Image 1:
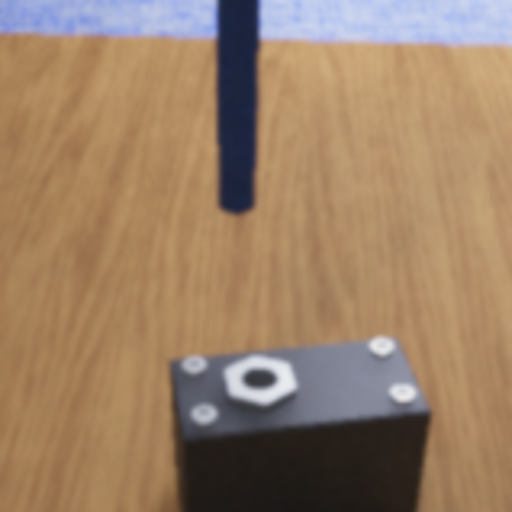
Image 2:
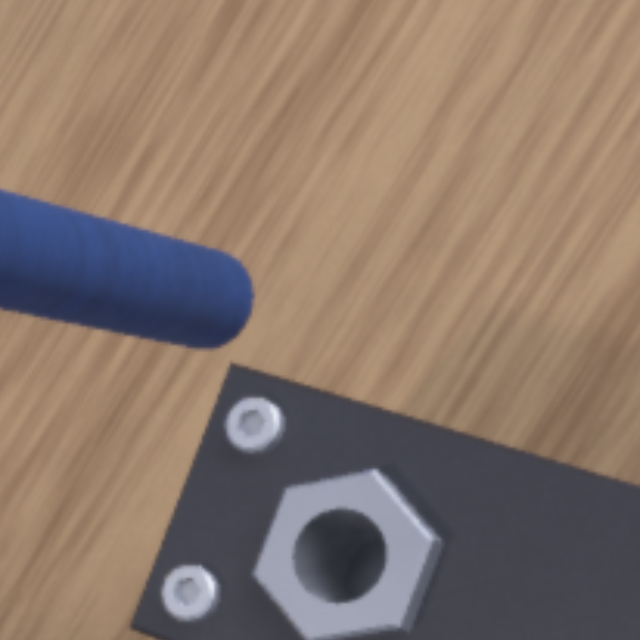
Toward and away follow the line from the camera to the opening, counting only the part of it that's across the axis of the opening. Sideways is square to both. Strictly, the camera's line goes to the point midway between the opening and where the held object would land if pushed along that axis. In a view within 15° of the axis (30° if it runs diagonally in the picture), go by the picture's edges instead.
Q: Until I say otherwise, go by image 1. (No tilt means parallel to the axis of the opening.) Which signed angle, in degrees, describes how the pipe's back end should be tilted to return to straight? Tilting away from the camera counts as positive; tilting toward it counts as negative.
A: +9.0°
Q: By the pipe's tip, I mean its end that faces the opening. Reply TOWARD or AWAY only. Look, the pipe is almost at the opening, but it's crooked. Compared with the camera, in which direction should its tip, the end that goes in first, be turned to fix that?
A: TOWARD
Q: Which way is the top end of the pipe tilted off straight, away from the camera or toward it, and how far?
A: Toward the camera, 9.0 degrees
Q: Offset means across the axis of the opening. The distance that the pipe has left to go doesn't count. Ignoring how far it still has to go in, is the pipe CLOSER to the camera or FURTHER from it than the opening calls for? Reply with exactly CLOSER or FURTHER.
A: FURTHER
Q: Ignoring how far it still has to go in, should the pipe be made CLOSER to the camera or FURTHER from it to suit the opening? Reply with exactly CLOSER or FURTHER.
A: CLOSER
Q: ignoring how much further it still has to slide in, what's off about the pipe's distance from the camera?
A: it's too far
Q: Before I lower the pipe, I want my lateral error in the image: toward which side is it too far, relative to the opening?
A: The left.
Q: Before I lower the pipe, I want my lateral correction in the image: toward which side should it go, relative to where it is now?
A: The right.
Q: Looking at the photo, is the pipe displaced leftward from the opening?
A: Yes
